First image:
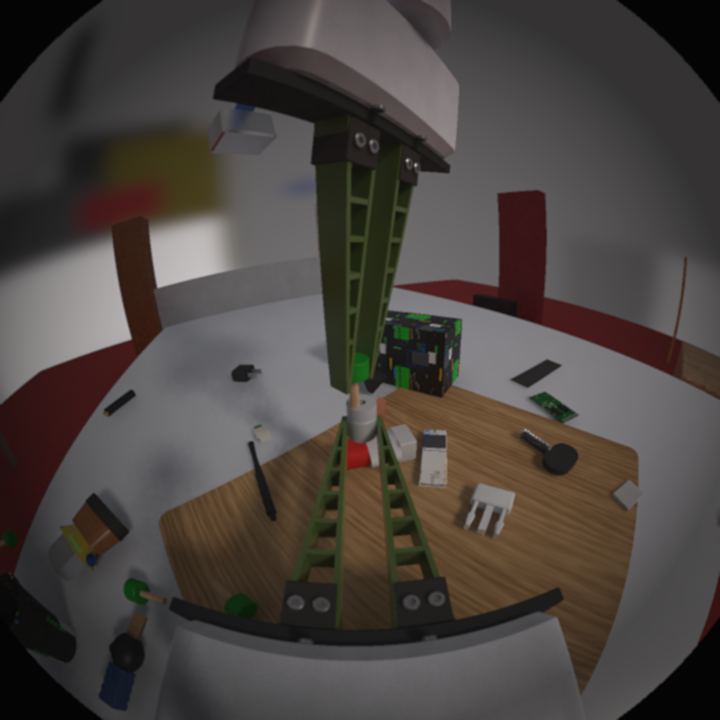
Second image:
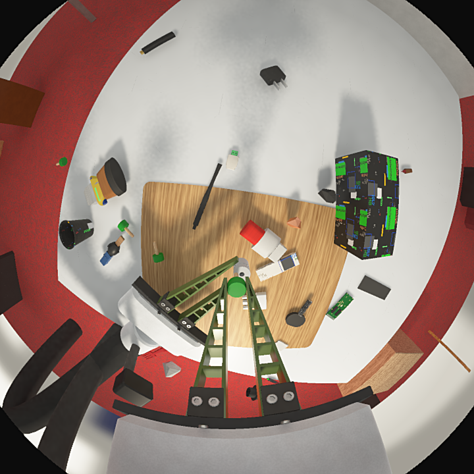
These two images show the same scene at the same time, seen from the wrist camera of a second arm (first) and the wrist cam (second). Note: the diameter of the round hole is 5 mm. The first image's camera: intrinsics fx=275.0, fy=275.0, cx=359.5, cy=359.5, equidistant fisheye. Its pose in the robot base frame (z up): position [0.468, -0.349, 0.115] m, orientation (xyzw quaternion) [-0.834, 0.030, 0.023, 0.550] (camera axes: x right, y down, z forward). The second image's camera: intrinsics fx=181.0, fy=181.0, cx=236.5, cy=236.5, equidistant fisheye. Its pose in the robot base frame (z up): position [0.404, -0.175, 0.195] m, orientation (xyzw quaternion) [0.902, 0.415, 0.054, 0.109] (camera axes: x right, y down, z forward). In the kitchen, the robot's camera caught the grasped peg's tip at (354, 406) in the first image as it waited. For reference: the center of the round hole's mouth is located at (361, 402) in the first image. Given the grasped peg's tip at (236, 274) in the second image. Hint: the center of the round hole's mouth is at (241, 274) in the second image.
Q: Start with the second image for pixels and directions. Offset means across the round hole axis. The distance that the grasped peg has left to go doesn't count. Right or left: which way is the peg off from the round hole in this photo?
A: It's off to the left.
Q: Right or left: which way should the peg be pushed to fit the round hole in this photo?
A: It should be pushed to the right.
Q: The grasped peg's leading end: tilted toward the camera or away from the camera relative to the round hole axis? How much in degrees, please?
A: 0°
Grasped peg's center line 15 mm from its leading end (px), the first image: (353, 382)
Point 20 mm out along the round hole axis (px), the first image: (360, 369)
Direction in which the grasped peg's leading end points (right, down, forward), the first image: [0.02, 0.91, 0.41]
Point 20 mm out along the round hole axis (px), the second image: (243, 285)
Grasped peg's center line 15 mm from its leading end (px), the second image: (236, 282)
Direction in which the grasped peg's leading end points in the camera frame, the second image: [-0.03, -0.28, 0.96]
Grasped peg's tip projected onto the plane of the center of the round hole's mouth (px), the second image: (236, 274)
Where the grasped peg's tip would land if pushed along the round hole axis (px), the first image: (354, 406)
